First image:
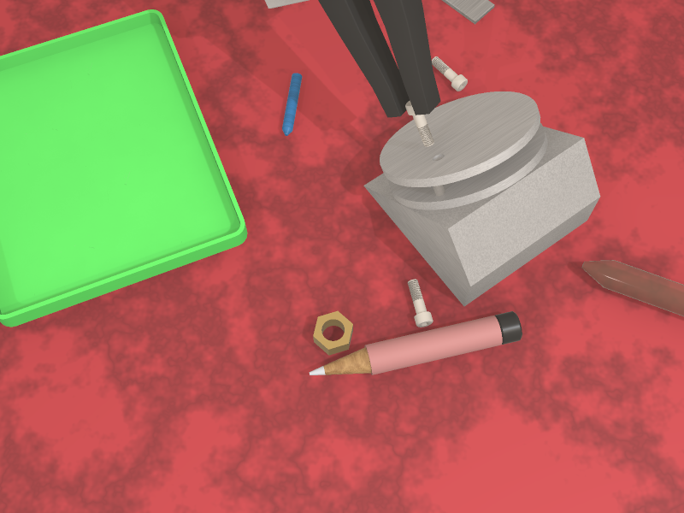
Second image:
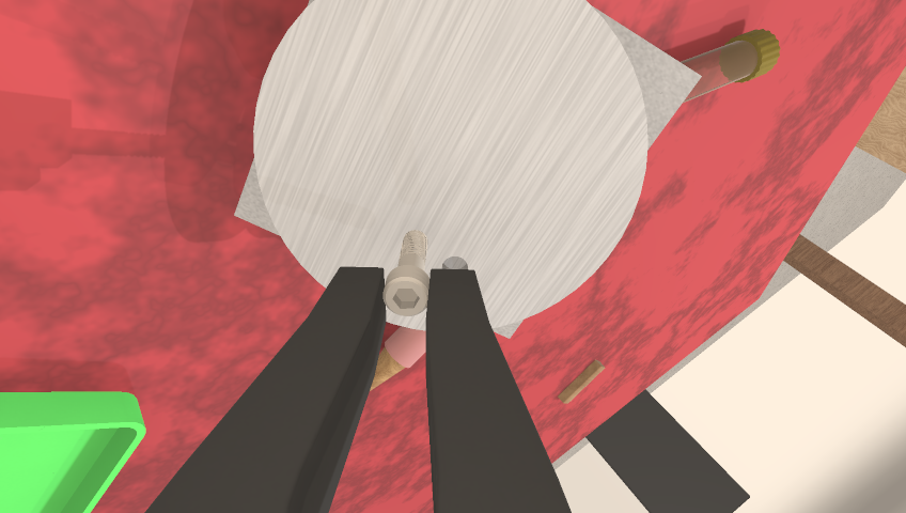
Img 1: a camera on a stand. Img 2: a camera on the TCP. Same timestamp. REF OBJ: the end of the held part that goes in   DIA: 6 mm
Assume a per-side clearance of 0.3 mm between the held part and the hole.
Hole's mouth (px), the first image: (438, 157)
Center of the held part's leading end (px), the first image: (429, 144)
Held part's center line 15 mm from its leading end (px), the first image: (420, 119)
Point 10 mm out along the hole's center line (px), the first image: (432, 141)
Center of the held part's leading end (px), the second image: (415, 240)
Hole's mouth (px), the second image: (454, 267)
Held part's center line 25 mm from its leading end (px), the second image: (406, 296)
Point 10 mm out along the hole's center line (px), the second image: (454, 288)
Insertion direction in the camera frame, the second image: [0.01, -0.49, 0.87]
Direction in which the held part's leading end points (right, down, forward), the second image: [0.01, -0.49, 0.87]
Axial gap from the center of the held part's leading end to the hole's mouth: 3 mm
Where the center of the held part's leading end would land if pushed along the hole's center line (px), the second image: (416, 234)
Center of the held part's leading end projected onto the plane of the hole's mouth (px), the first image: (431, 149)

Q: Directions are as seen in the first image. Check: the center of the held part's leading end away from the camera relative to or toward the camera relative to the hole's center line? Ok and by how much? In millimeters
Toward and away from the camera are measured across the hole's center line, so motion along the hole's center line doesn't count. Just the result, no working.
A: Away, 13 mm

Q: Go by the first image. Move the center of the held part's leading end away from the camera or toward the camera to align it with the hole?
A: Toward

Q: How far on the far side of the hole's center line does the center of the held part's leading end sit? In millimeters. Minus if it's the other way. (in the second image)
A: -8

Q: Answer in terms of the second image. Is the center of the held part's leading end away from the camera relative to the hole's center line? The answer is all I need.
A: No
